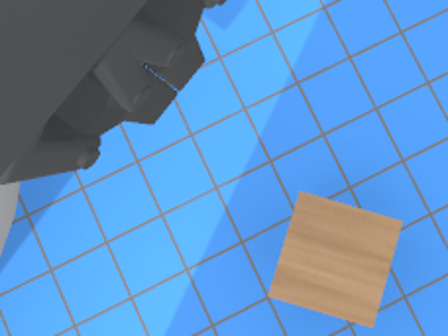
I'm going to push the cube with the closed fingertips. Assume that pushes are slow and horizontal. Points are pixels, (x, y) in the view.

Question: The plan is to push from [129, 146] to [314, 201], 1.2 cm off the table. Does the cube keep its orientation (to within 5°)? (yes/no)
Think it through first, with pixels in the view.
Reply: In the view, it goes mostly right.
The center of mass is at [337, 256].
The push's line passes above the center of mass.
Pushing right, above the center of mass, turns it clockwise.
Answer: no
